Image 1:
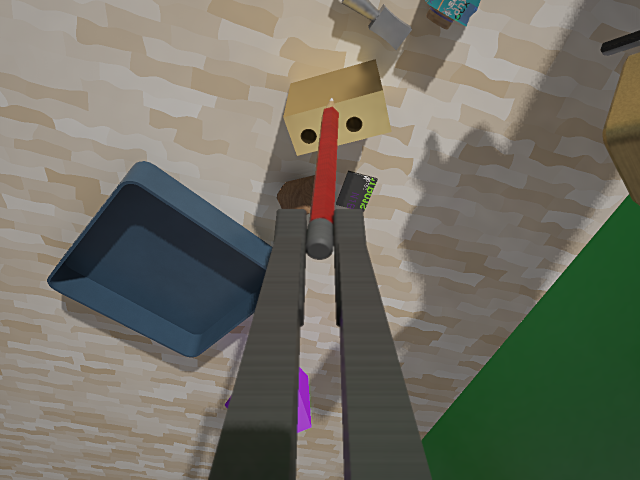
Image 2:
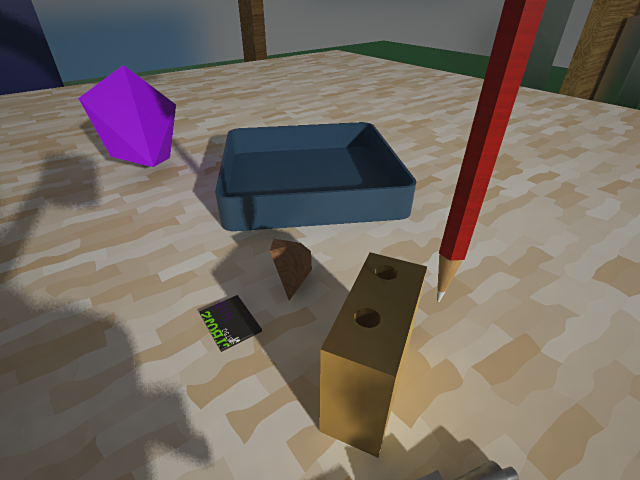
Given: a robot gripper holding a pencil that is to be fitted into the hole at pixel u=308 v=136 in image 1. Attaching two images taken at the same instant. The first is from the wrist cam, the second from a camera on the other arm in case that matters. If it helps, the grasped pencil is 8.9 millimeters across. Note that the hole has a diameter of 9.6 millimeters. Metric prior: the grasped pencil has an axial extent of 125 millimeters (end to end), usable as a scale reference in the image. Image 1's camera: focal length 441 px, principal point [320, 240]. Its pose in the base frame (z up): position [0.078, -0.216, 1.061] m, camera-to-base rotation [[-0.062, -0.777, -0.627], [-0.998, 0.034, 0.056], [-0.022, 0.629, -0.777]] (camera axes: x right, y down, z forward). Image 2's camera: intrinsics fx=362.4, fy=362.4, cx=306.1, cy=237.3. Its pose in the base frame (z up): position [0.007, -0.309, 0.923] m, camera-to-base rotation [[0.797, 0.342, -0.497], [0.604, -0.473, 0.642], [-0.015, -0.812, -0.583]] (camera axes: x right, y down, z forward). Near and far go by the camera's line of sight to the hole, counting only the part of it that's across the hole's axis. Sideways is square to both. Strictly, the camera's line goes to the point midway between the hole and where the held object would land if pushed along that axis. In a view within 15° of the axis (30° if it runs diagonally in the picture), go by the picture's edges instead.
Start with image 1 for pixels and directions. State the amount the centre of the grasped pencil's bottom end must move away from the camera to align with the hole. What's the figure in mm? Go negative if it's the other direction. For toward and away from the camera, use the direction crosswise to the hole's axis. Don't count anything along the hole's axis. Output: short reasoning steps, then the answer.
Image 1: leading end at [331, 98], hole at [308, 136]
Image 2: leading end at [438, 301], hole at [386, 272]
Let g be the gap along the axis, d the offset away from image 1's camera, and s the offset to the right in image 1
s ≈ 11.7 mm
In image 1 it looks -20.5 mm out along the axis: 0.44 g + 0.9 d - 0.05 s = -20.5
In image 2 it looks -6.9 mm out along the axis: 0.76 g + 0.3 d - 0.57 s = -6.9
Solving: g = 10.4 mm, d = -27.2 mm
So: 27.2

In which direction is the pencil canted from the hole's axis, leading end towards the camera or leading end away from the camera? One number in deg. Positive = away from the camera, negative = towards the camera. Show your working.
If it were straight, the pencil would be seen about 21° from end-on
It's seen about 21° from end-on
Its back end leans 21 - 21 = 0°
So: 0

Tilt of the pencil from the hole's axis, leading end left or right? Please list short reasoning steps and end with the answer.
Leading end at [331, 98]
50 mm back along its center line: [328, 141]
If it were straight, that would be at [331, 141]
The difference has a component of 3.4 px left
At about 2.25 px/mm, that's 3.4 / 2.25 = 1.5 mm
Its back end leans asin(1.5 / 50) = 2° that way, so its leading end points right
So: right
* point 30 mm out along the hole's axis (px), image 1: [306, 161]
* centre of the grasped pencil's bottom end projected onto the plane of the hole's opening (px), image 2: [432, 321]
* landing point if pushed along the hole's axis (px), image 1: [331, 91]

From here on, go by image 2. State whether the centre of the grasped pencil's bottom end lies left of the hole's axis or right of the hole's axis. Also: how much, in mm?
20.5 mm right
